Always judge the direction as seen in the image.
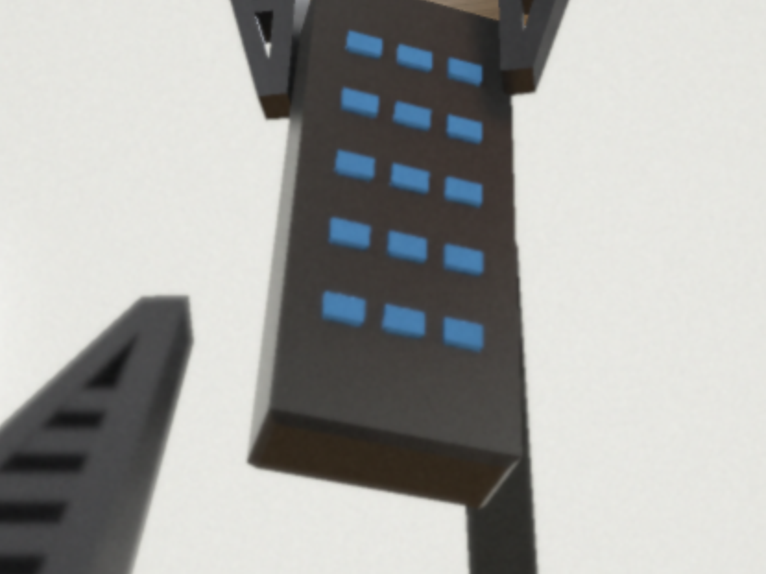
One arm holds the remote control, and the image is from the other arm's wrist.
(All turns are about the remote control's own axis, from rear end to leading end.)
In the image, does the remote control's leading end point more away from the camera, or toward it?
Toward

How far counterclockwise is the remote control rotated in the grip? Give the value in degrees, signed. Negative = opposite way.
-27

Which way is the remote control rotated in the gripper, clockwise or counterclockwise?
Clockwise
